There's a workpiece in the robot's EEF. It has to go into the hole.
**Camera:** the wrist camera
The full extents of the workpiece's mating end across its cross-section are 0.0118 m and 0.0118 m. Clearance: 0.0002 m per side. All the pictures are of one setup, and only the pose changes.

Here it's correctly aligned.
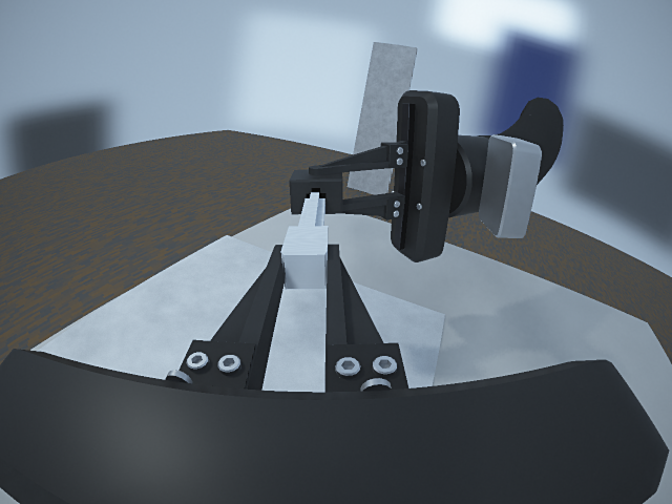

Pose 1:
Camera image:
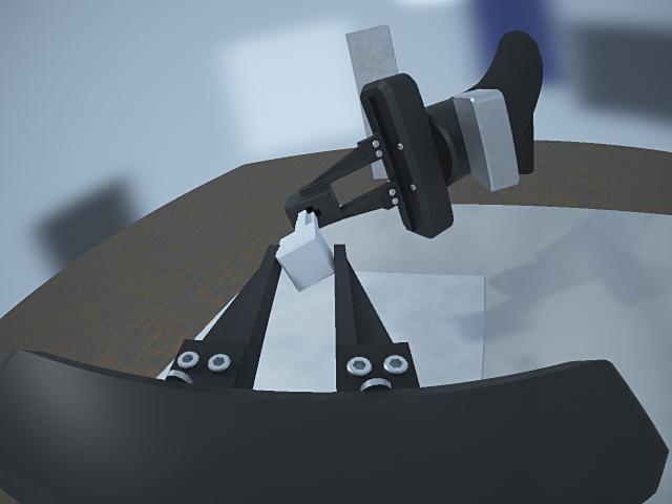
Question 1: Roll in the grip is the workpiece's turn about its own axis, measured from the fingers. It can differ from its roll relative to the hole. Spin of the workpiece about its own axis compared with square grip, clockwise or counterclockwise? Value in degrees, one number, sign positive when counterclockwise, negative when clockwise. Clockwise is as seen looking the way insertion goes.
28

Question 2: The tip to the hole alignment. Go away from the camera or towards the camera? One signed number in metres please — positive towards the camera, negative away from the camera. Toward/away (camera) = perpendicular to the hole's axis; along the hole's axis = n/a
-0.0051

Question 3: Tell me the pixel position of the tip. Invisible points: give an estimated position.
[306, 219]

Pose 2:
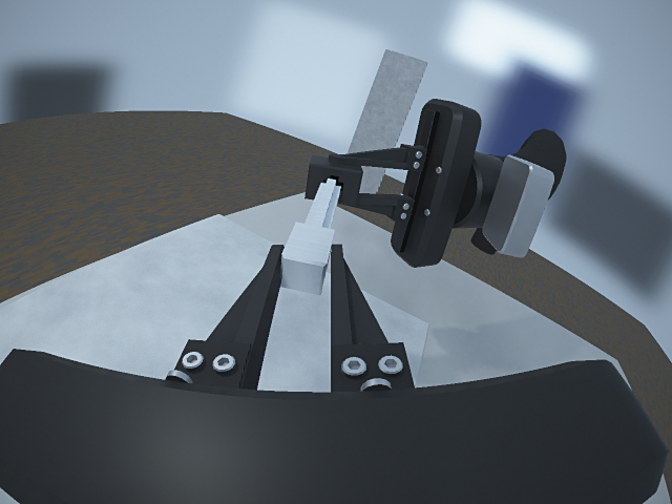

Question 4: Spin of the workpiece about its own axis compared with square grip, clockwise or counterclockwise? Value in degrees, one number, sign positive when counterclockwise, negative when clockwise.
-10

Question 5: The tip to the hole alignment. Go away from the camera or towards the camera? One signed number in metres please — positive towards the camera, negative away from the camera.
-0.0011

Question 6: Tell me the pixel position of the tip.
[330, 188]

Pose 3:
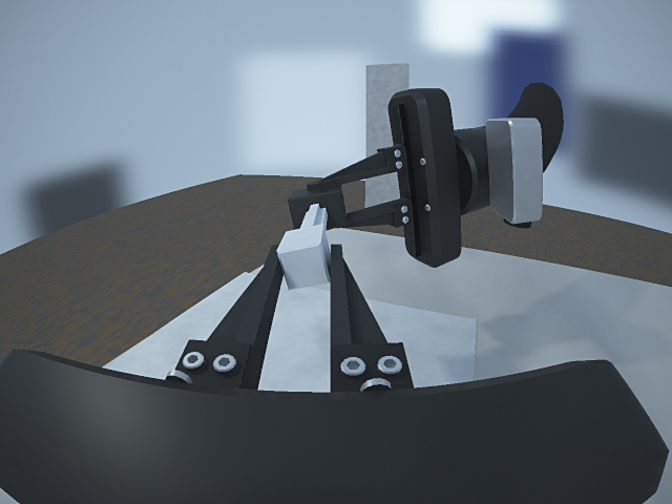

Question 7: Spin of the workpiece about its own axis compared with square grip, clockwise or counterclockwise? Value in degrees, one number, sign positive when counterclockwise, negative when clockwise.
12

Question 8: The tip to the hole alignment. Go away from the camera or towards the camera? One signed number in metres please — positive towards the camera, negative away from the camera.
0.0002

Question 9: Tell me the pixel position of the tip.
[317, 213]

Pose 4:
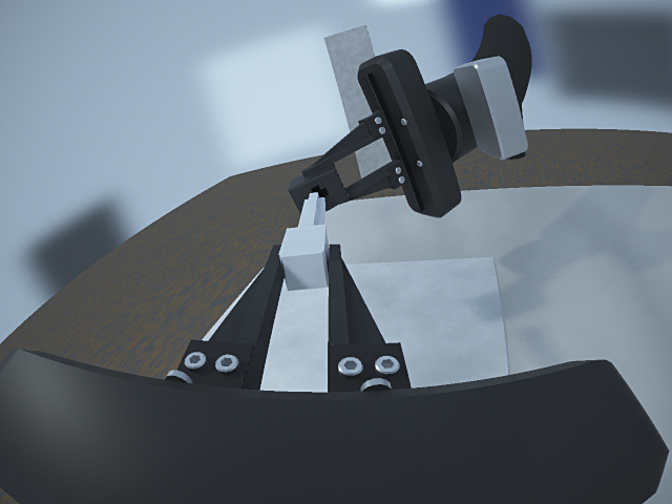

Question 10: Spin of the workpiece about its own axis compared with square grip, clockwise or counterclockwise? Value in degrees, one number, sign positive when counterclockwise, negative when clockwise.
6

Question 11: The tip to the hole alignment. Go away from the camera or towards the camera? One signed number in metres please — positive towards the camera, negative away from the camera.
0.0003

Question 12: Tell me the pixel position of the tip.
[315, 202]

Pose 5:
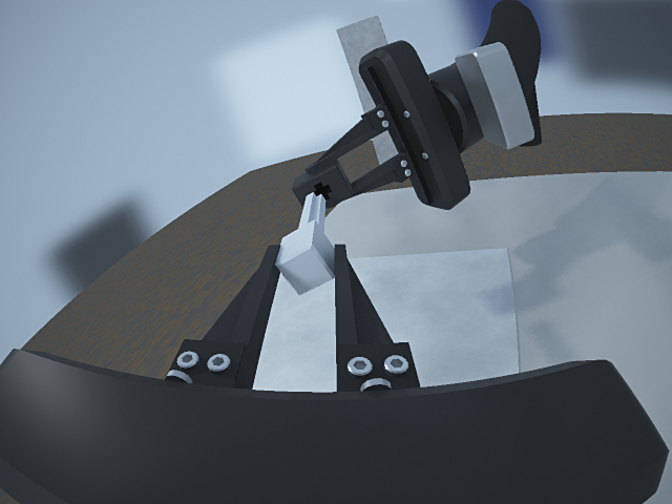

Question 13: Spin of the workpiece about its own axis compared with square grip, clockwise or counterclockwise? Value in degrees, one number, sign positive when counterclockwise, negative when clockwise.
30

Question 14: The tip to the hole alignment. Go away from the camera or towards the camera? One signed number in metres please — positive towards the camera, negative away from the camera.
0.0020

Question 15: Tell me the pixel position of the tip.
[315, 202]

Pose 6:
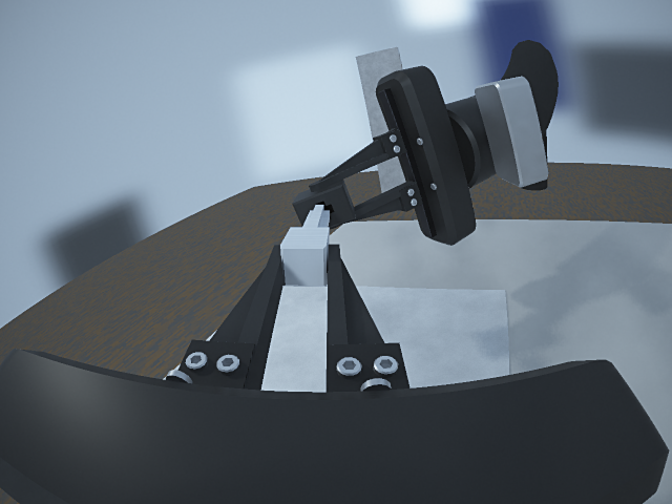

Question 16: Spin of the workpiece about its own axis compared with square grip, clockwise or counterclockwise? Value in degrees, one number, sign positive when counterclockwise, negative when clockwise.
0

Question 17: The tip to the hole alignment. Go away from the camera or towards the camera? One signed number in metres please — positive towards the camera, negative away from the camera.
0.0016

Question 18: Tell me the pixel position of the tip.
[319, 214]

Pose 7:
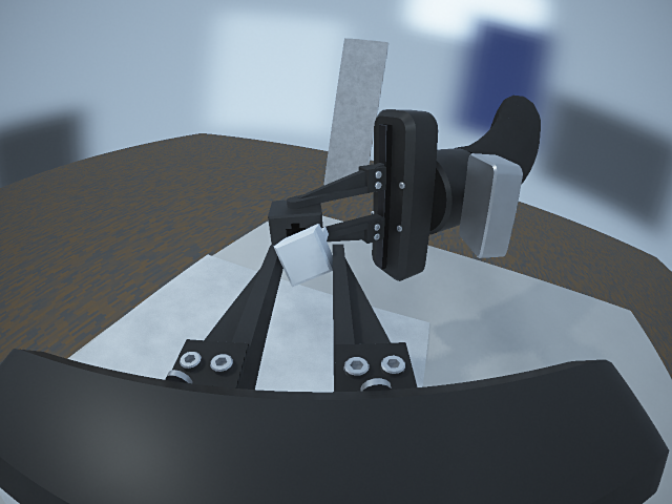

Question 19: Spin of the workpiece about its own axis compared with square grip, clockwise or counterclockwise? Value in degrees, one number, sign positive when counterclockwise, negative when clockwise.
22

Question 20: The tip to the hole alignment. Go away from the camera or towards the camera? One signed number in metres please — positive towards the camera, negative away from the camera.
0.0005

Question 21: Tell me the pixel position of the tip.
[318, 234]
